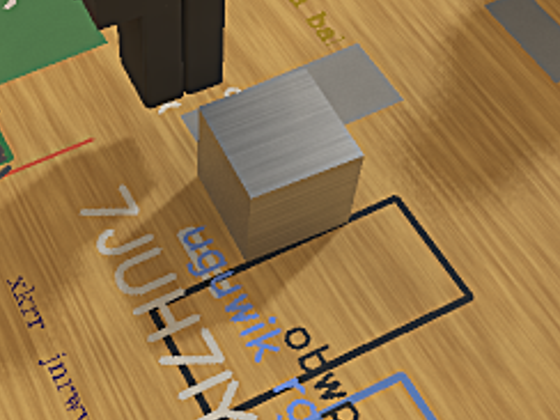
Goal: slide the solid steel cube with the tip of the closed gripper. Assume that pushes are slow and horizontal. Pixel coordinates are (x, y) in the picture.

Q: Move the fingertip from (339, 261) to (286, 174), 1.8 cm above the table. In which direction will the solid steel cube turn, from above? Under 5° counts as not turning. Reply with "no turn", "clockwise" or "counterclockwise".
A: no turn
